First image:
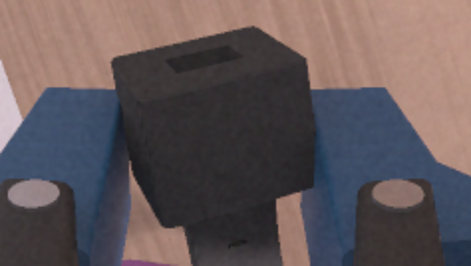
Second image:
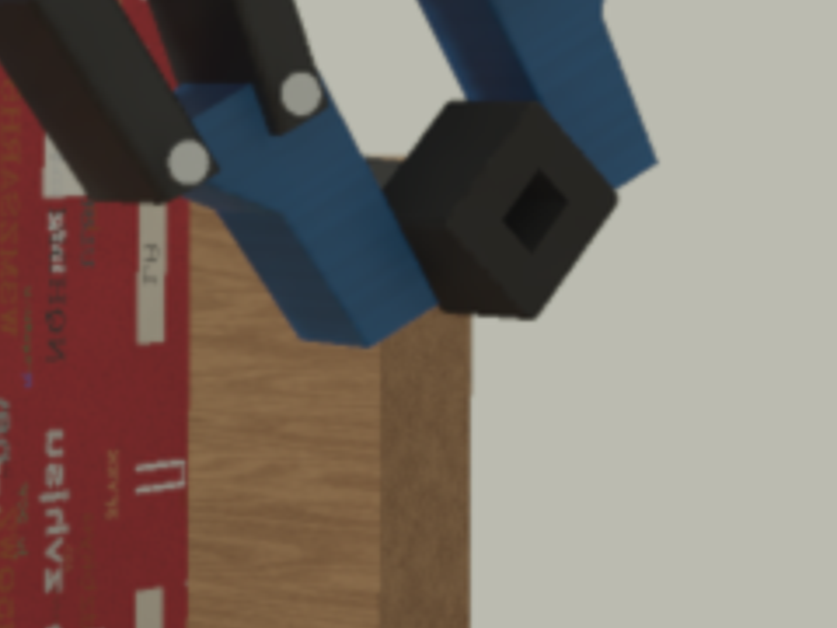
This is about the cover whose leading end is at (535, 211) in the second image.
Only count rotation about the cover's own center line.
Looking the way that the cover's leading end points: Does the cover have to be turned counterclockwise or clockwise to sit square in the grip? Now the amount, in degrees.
18 degrees counterclockwise
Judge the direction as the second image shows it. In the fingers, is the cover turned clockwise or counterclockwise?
Counterclockwise
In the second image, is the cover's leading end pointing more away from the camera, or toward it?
Toward
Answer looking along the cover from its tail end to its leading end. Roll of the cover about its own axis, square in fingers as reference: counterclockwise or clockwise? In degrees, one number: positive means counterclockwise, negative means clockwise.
-18
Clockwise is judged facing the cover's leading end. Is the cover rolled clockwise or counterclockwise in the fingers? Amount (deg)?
18 degrees counterclockwise
